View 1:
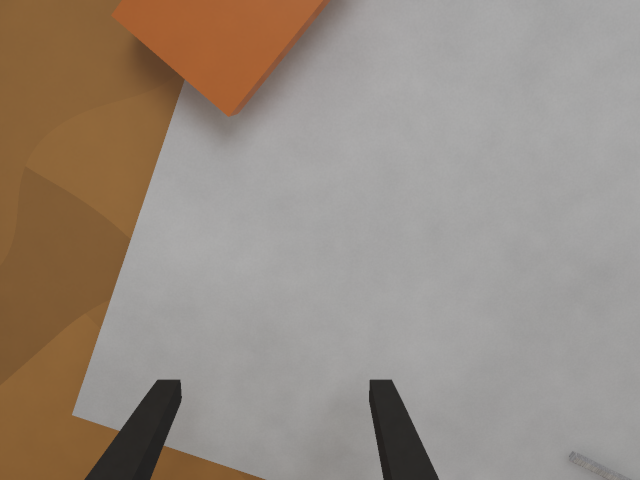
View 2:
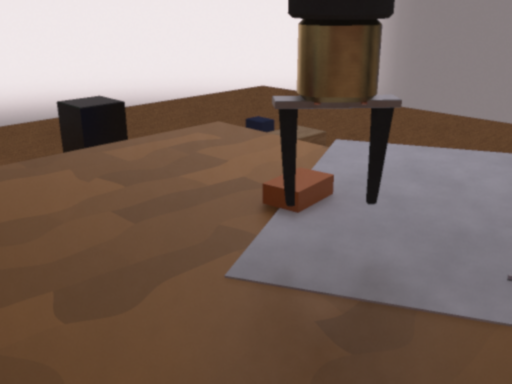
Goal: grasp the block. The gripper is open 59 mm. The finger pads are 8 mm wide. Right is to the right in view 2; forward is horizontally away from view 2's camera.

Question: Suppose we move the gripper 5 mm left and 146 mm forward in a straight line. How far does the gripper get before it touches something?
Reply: All the way
